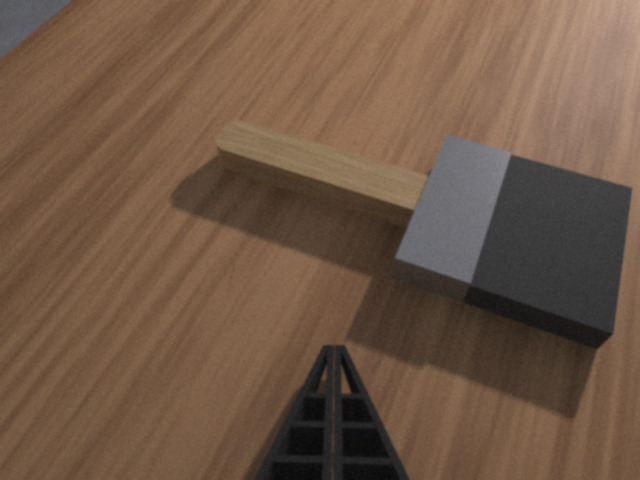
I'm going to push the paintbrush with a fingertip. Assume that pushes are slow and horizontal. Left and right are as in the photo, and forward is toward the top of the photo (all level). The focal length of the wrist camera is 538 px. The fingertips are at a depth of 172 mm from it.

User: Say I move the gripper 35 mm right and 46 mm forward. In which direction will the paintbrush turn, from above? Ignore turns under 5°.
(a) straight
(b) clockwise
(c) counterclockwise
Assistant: a
